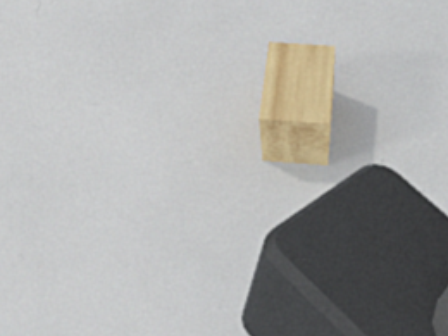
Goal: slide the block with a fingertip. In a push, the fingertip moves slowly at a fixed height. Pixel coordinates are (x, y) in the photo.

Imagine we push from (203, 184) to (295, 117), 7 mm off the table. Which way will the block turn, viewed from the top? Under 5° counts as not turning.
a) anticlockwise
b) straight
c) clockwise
a
